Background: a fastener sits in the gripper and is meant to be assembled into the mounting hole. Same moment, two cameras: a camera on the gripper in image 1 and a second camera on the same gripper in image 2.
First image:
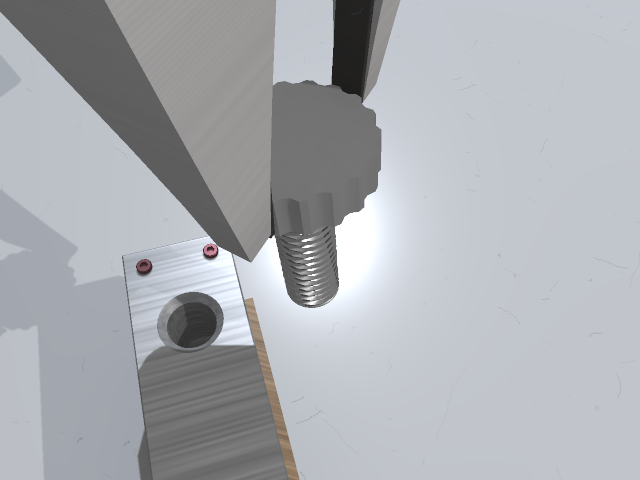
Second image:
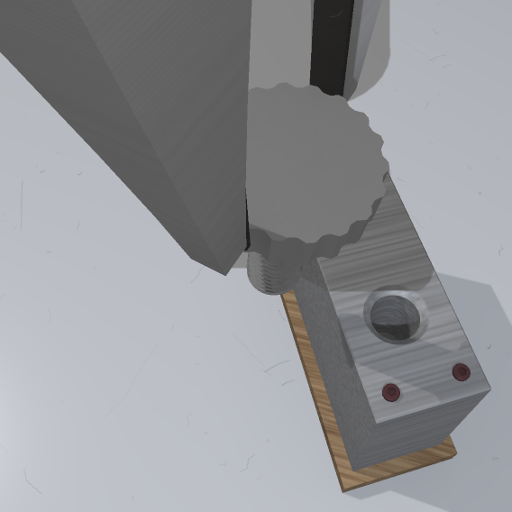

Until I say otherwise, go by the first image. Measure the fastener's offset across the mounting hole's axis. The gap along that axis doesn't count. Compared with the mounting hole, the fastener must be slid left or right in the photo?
Left

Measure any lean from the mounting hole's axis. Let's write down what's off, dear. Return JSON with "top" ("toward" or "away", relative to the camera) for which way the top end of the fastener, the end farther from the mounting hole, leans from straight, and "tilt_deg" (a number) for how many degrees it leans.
{"top": "away", "tilt_deg": 8}

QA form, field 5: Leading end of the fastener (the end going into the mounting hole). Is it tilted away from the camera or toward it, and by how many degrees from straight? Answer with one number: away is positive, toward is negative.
-8°

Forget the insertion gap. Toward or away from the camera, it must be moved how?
Away from the camera

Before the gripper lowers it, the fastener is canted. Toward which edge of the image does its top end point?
Left
